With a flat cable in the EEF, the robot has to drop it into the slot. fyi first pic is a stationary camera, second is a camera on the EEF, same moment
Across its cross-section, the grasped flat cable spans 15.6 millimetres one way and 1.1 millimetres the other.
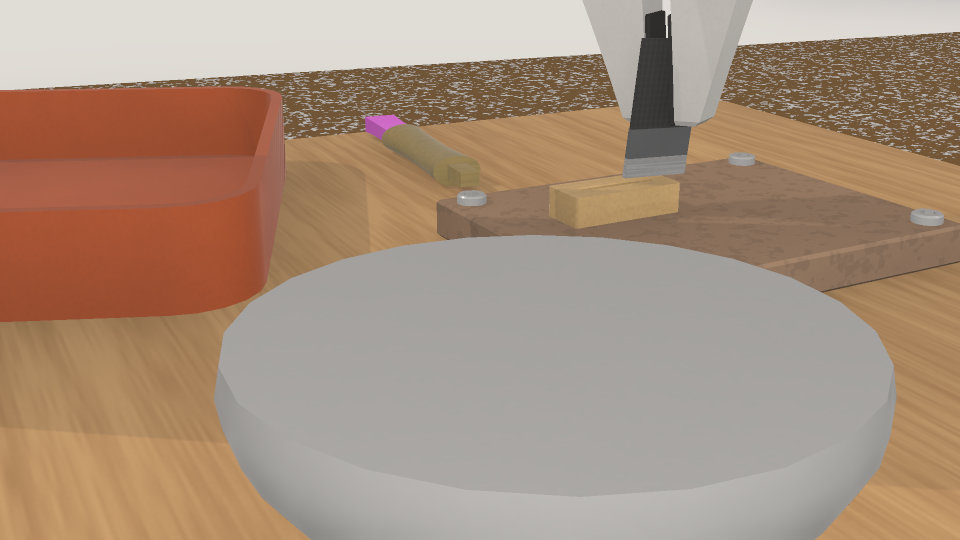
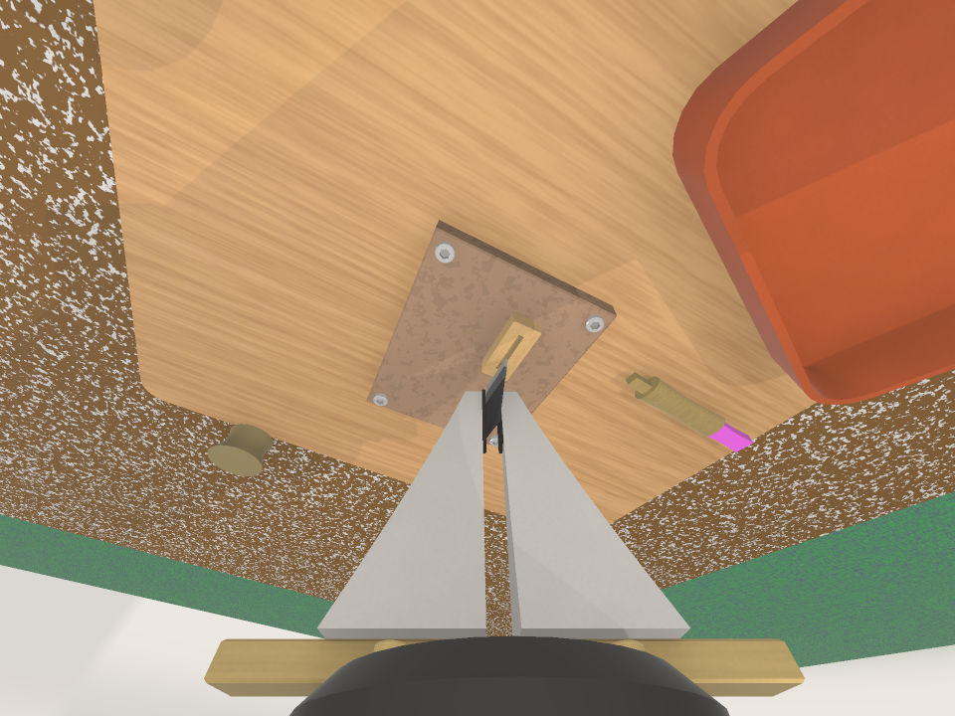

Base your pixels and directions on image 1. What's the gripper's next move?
Tilt the flat cable's tail end 5 deg left, pivoting on its leading end. Twist it 3 deg clockwise, as seen from its tail end. Shift the flat cable 7.7 mm left and 5.8 mm to the near side. Then guide it straight in.
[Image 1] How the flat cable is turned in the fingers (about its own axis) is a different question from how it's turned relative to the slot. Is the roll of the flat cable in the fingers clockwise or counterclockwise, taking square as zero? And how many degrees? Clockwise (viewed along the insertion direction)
clockwise, 23 deg
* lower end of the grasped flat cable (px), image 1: [653, 175]
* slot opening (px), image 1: [615, 184]
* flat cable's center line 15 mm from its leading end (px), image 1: [664, 103]
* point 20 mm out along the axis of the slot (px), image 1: [619, 85]
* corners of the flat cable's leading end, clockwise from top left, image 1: [622, 176], [681, 172], [684, 173], [625, 178]
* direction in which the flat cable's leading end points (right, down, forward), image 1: [-0.09, 0.93, 0.35]
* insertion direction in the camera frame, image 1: [0.00, 0.94, 0.33]
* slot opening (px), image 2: [509, 353]
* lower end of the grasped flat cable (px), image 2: [497, 373]
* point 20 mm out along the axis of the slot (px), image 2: [510, 393]
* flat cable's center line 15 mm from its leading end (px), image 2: [492, 403]
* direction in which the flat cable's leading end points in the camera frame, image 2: [0.14, -0.65, 0.75]
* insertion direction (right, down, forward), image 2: [0.06, -0.62, 0.78]
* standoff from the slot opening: 0.7 mm
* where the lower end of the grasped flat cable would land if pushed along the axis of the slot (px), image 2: [497, 371]
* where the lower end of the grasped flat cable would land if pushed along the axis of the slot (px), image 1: [653, 178]
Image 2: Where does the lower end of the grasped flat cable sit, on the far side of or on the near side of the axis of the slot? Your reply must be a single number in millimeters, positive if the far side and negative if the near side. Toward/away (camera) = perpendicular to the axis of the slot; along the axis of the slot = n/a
8.6
